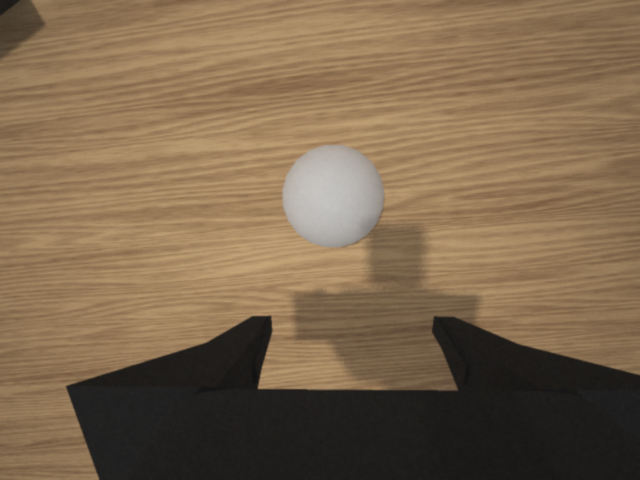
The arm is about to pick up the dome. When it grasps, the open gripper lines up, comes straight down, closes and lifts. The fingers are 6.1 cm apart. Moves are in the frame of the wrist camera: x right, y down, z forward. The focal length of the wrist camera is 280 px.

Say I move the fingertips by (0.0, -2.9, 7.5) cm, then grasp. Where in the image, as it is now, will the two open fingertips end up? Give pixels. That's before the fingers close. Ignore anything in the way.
(292, 245) and (386, 244)

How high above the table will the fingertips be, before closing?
1.1 cm

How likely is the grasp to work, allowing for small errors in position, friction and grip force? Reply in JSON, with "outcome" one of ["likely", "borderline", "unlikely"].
{"outcome": "unlikely"}

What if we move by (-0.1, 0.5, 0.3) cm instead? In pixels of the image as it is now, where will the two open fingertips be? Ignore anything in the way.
(270, 332) and (426, 333)

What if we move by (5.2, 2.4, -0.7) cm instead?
(413, 397) and (586, 398)

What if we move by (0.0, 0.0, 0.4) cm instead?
(273, 320) and (428, 321)

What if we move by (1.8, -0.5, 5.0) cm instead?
(318, 287) and (428, 287)

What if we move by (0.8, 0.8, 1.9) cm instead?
(296, 329) and (432, 330)

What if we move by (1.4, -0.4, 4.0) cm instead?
(312, 293) and (428, 293)

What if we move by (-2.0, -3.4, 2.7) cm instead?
(239, 236) and (367, 236)

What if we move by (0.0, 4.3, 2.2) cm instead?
(280, 402) and (413, 403)
